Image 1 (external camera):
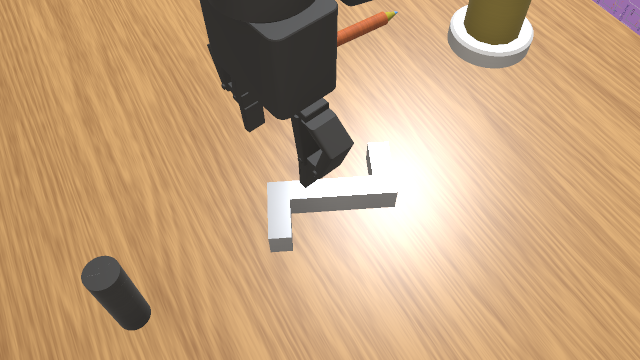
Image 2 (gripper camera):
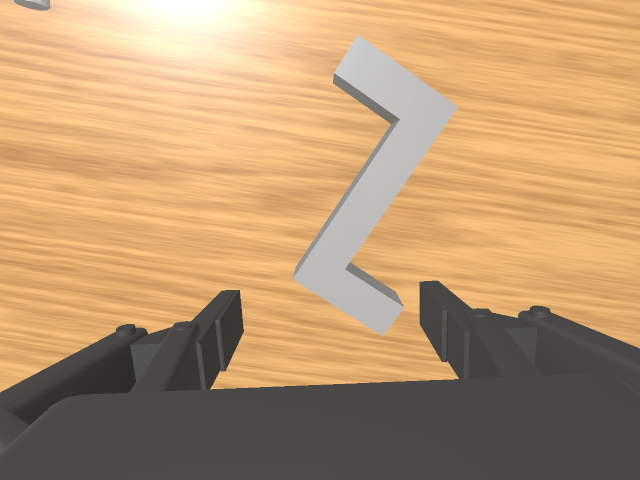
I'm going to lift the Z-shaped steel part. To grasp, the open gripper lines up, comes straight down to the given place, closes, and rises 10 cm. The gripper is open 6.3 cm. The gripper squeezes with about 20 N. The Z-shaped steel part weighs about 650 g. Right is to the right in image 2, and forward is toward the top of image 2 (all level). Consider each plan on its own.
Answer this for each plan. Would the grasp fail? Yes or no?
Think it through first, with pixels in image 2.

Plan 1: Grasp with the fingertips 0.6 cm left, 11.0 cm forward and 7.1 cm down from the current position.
Open fingertips: (251, 38) and (382, 30)
Their height above the table: 0.9 cm
Way in: clear.
The fingers overlap it by 1.4 cm from their tips.
They only catch its edge, so the first finger pushes it aside.
Answer: Yes

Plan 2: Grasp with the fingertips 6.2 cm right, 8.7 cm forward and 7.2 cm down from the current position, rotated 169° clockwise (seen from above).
Open fingertips: (390, 101) and (517, 69)
Their height above the table: 0.8 cm
Way in: a finger hits the Z-shaped steel part at (399, 113).
Answer: Yes

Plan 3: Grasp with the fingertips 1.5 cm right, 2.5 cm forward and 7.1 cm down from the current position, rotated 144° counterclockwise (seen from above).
Open fingertips: (306, 177) and (406, 243)
Their height above the table: 0.9 cm
Way in: clear.
The fingers overlap it by 1.4 cm from their tips.
Width at the pads: 1.8 cm
Once gripped, the pads press on it head-on.
Weight: about 650 g
Center of mass: (368, 195), 1.0 cm horizontally from the middle of where it's gripped
The pads can hold that.
Answer: No
